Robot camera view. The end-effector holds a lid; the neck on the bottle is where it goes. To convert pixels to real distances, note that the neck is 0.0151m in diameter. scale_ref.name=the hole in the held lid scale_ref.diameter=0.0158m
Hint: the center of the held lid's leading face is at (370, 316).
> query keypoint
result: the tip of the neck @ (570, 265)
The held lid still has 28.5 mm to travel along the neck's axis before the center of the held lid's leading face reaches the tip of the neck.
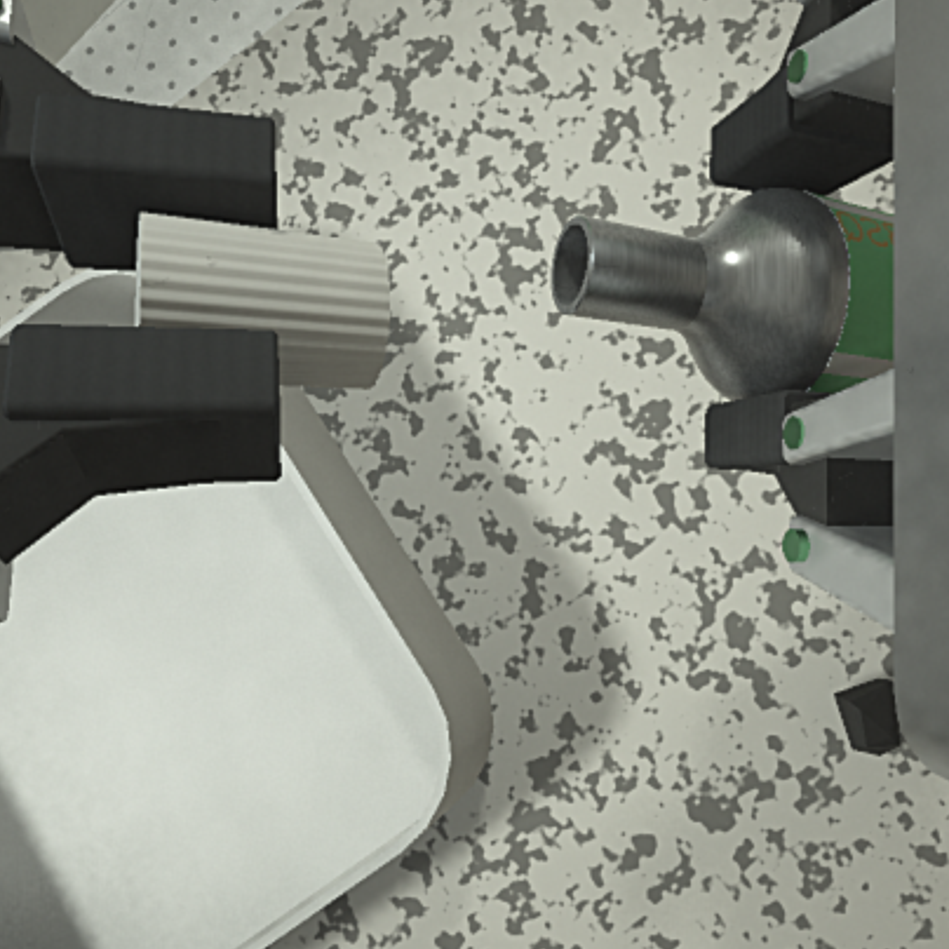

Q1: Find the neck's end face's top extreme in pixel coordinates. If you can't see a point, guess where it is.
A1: (576, 214)
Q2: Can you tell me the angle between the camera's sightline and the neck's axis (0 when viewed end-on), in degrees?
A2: 66.6°
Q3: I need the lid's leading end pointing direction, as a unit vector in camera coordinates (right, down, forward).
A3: [0.85, 0.02, 0.53]
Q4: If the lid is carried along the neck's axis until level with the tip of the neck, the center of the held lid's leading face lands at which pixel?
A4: (565, 341)
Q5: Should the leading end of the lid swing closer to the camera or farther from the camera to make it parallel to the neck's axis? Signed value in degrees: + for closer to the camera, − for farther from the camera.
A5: 1.5
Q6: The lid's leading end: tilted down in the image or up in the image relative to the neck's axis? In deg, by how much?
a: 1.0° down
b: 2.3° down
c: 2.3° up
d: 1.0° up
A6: c
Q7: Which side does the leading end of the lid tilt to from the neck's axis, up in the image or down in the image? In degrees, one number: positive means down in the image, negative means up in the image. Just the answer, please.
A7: -2.3
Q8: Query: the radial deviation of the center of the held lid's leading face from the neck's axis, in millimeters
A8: 11.5 mm
